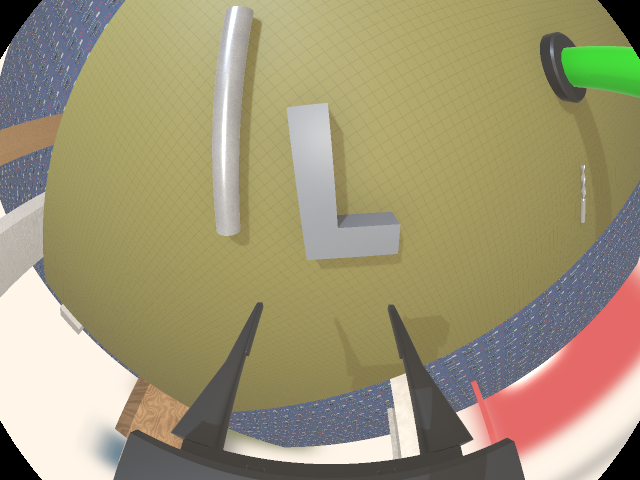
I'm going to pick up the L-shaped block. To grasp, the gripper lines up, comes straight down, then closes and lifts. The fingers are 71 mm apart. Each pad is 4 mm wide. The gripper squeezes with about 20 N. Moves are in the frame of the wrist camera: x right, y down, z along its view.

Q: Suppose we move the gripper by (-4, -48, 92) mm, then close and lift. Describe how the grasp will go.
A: A finger hits the L-shaped block on the way in.
